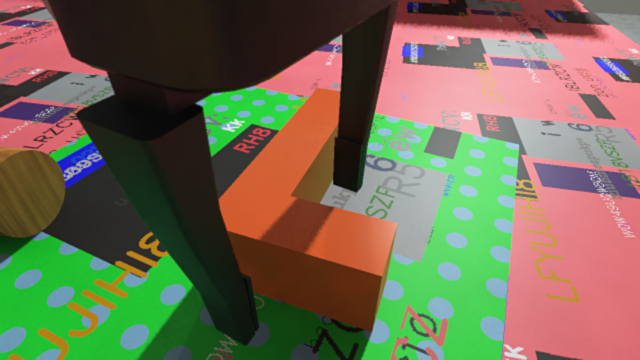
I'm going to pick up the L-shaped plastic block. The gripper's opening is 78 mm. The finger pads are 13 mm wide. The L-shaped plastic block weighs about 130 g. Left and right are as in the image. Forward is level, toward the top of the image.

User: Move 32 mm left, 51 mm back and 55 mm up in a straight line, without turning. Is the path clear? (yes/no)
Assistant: yes
